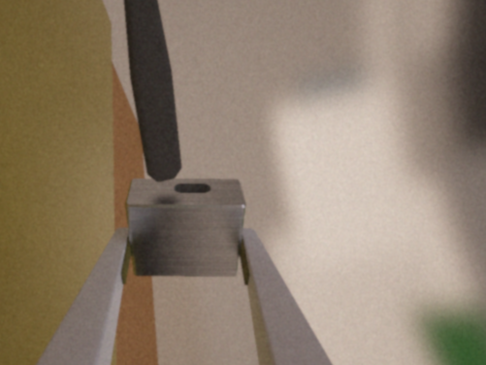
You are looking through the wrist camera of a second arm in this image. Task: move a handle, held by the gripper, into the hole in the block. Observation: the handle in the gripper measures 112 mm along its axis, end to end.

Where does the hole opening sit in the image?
(192, 188)
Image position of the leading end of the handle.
(165, 178)
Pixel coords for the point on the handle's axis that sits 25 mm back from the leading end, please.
(157, 122)
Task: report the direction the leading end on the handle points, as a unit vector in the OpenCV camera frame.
[0.09, 0.80, 0.59]
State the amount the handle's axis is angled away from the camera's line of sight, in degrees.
59
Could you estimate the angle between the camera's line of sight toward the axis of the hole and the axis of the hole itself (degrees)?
57
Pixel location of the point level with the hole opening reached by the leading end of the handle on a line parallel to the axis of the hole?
(166, 188)
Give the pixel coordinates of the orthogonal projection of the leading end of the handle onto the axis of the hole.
(192, 177)
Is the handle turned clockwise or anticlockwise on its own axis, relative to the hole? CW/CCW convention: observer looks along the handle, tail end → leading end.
Anticlockwise
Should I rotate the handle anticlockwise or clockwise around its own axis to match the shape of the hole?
Clockwise
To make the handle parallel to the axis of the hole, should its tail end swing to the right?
Yes
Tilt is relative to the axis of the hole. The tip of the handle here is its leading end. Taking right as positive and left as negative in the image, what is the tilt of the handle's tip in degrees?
5°
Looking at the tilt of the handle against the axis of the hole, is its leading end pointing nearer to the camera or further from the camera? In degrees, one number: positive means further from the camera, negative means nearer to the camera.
0
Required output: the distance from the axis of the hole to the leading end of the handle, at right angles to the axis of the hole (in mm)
11.3
